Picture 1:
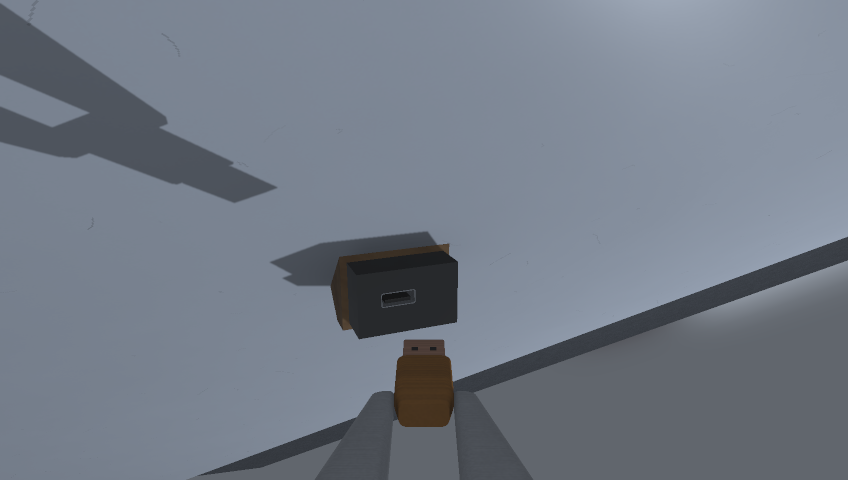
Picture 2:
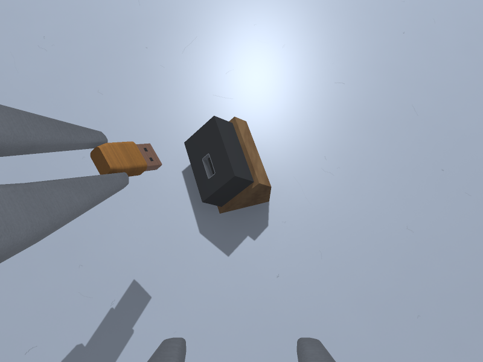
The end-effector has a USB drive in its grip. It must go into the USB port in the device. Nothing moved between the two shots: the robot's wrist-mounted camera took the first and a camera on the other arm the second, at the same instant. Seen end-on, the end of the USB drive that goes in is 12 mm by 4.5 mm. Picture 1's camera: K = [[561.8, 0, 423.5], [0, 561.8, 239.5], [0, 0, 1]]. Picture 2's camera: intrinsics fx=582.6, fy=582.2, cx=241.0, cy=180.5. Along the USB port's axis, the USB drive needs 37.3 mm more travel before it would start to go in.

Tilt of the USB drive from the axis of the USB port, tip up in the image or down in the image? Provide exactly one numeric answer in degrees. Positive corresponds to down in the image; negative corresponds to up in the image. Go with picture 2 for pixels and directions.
-14
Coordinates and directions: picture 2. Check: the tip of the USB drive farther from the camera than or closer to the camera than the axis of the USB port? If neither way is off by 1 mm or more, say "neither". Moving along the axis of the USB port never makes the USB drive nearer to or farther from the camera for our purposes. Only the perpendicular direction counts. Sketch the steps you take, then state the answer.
Picture 2: tip at (153, 156), USB port at (208, 166)
Picture 1: tip at (423, 346), USB port at (398, 298)
Let g be the gap along the axis, d the offset away from picture 2's camera, and s the offset downward in picture 2
s ≈ 3.3 mm
In picture 2 it looks 25.5 mm out along the axis: 0.74 g + 0.67 d = 25.5
In picture 1 it looks -3.7 mm across the axis (right is positive): 0.99 d - 0.13 s = -3.7
Solving: g = 37.5 mm, d = -3.3 mm
Answer: Closer
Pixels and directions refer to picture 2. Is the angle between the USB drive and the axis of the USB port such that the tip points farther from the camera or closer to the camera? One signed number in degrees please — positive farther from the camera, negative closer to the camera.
16
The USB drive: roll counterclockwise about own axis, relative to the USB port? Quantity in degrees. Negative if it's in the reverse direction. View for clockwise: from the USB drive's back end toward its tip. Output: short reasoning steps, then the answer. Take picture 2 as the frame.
Across its tip, its midline runs from (147, 145) to (159, 167)
Matched to the USB port, that would run from (147, 145) to (159, 167)
So it's rolled about 0°
Answer: 0
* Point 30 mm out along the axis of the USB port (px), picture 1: (429, 333)
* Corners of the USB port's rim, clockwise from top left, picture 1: (381, 294), (414, 289), (414, 302), (382, 307)
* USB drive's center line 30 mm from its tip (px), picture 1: (423, 405)
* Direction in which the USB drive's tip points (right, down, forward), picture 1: [0.00, -0.31, 0.95]
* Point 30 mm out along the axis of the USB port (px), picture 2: (163, 152)
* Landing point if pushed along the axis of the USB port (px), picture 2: (210, 173)
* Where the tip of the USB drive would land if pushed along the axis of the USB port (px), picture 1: (386, 300)
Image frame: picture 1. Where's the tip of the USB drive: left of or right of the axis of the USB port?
Left
